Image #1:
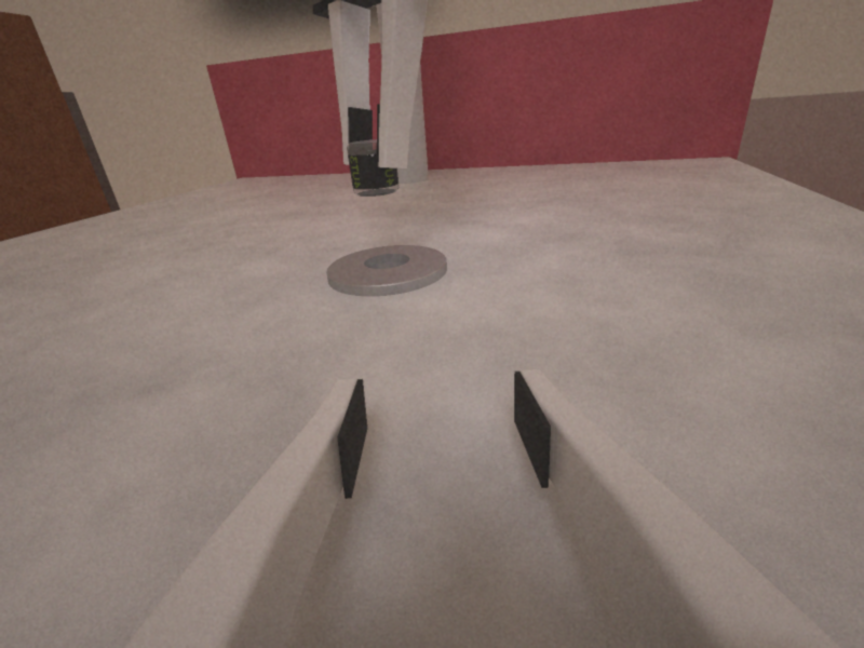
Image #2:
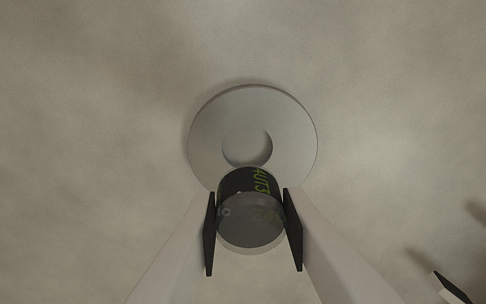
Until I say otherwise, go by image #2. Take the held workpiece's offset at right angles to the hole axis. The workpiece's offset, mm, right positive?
-1.8 mm
